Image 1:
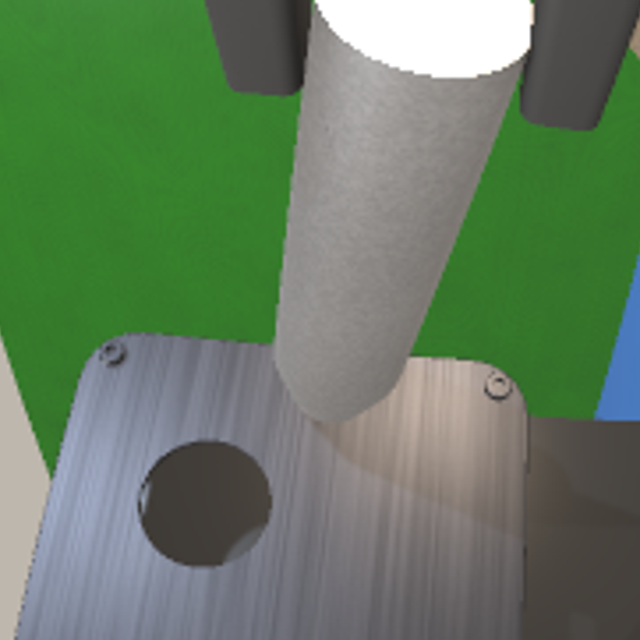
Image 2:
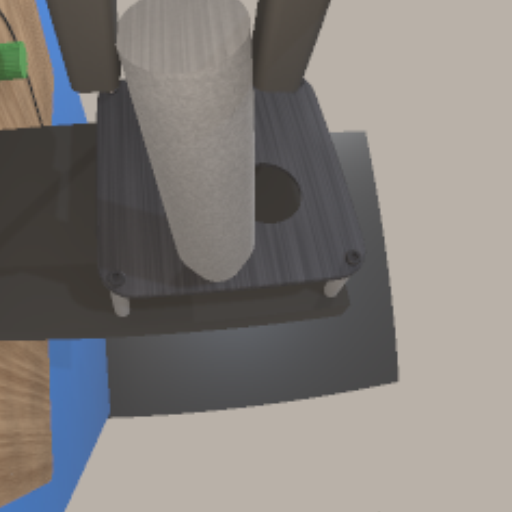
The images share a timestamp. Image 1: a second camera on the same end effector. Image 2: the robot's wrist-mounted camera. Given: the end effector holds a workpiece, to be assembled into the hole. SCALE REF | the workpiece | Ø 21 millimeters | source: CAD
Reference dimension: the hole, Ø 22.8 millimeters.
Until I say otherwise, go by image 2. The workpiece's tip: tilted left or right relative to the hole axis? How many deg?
Right, 8 degrees

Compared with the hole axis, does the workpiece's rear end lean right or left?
Left
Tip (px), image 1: (331, 385)
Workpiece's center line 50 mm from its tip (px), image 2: (202, 152)
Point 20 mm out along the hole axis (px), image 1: (178, 459)

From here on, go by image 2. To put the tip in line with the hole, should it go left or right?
Right

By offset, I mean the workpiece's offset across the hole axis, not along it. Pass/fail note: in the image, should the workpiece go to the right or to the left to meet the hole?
To the right
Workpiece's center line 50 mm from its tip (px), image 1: (375, 210)
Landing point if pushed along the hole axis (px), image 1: (331, 391)
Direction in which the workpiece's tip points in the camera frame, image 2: [0.17, 0.56, 0.81]
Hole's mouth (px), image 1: (204, 502)
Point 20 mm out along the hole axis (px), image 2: (277, 152)
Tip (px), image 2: (218, 258)

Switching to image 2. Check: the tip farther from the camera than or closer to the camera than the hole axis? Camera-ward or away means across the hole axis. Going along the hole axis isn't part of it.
Closer

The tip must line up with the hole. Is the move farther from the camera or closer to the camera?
Farther

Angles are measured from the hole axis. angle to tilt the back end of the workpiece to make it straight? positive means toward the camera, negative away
-4°
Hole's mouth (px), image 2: (266, 192)
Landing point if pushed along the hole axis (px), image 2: (217, 262)
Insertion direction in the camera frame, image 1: [0.01, 0.58, 0.82]

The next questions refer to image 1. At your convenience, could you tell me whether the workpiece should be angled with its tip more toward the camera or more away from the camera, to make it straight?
Toward

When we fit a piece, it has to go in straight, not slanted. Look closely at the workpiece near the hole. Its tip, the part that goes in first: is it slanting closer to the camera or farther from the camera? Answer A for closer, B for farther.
B
